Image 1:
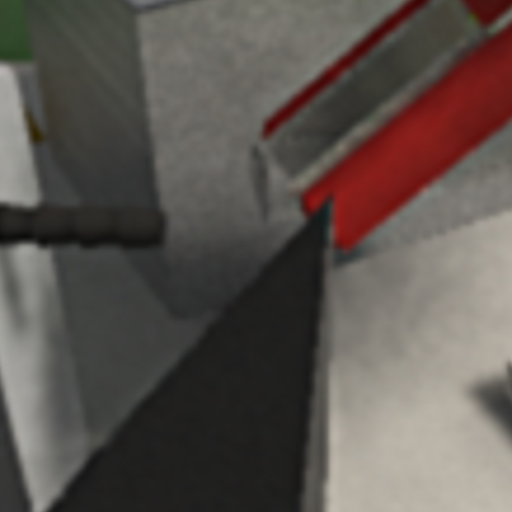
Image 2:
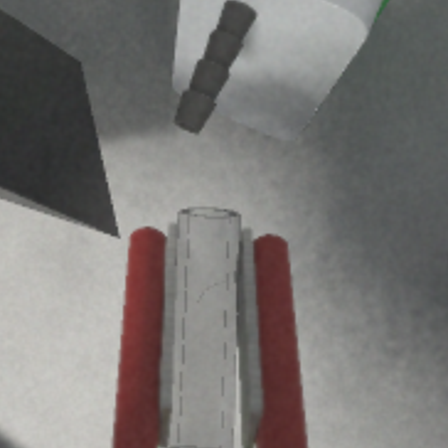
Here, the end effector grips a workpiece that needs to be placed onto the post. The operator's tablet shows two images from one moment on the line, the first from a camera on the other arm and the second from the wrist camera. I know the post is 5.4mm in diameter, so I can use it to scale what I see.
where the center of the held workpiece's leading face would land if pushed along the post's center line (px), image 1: (173, 182)
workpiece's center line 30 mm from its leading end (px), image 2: (200, 435)
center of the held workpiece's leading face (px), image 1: (259, 183)
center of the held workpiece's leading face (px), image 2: (209, 212)
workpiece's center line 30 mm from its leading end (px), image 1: (491, 142)
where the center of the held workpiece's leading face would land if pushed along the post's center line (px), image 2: (238, 147)

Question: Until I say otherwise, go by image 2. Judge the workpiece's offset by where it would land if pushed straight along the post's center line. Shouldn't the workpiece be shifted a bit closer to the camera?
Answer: No
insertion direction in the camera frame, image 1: [-1.00, -0.04, 0.08]
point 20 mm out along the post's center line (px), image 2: (129, 250)
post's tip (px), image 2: (186, 127)

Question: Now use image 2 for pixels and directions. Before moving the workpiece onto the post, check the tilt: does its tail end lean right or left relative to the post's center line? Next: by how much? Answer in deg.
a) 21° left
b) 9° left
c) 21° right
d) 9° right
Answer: c
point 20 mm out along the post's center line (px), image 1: (333, 231)
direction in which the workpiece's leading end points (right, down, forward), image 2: [0.07, -0.97, 0.24]
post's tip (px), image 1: (164, 228)
